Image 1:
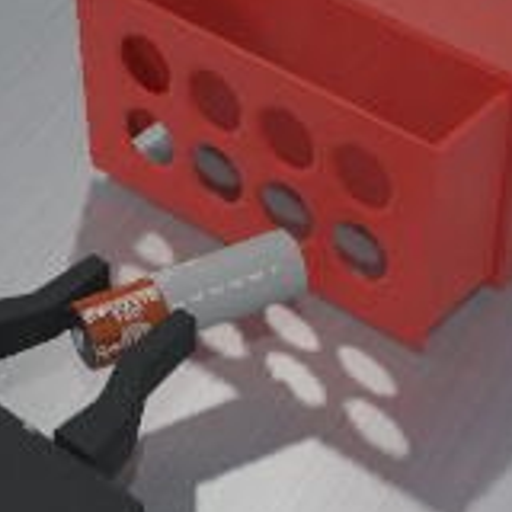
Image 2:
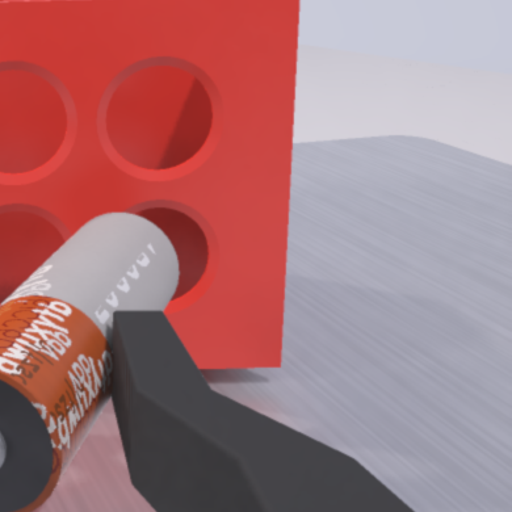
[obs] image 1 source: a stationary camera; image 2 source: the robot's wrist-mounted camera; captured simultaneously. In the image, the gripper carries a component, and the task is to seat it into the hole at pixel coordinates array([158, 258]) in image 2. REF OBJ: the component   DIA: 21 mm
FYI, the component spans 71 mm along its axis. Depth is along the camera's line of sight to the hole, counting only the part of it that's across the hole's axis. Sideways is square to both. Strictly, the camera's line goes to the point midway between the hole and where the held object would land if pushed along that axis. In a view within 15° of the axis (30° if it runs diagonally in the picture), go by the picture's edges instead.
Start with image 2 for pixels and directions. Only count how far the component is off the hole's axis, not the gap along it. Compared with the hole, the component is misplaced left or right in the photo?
Left
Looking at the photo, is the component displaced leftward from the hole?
Yes
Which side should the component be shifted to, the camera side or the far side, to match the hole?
The far side, 9.0 mm.
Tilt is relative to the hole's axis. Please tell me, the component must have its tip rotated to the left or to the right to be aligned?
To the left.
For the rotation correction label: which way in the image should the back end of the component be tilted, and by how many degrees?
Right, 19.3°
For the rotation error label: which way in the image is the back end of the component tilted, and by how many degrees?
Left, 19.3°
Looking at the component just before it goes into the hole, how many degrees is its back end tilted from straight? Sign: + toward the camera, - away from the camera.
+9.0°
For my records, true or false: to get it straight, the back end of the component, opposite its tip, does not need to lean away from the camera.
False
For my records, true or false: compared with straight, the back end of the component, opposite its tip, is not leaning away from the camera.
True
